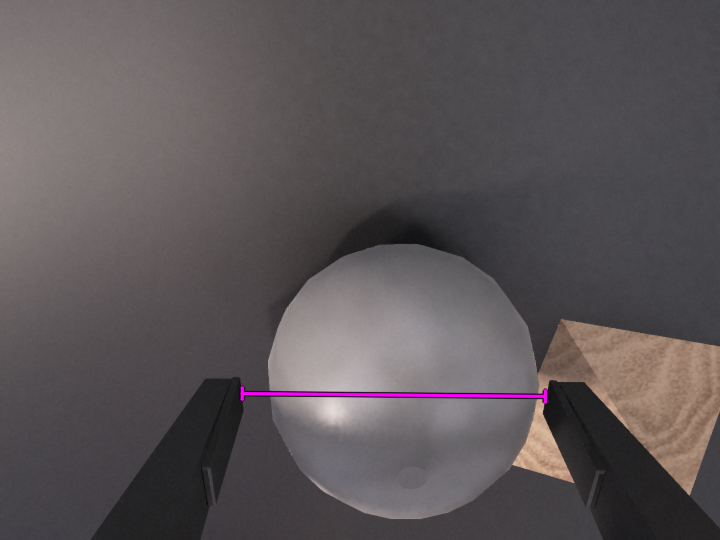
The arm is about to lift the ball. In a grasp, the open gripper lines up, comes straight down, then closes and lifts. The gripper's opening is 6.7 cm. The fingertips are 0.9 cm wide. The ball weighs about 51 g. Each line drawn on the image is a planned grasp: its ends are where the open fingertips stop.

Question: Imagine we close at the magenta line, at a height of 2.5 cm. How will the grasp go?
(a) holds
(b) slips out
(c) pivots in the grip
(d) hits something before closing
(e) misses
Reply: a

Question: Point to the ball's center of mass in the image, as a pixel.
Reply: (400, 373)
